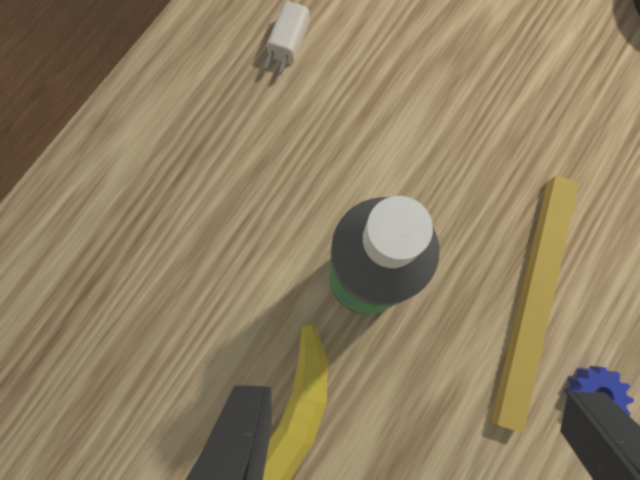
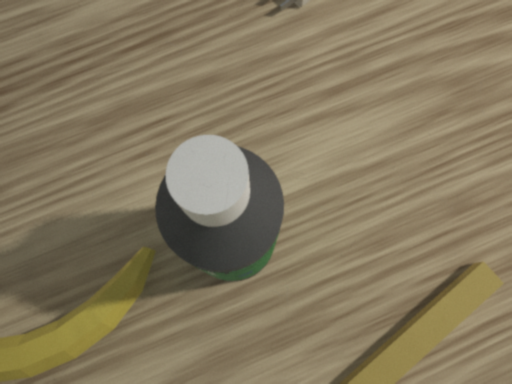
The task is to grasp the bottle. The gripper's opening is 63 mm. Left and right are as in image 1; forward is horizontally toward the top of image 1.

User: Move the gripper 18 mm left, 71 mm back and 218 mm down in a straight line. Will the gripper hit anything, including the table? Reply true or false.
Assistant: false
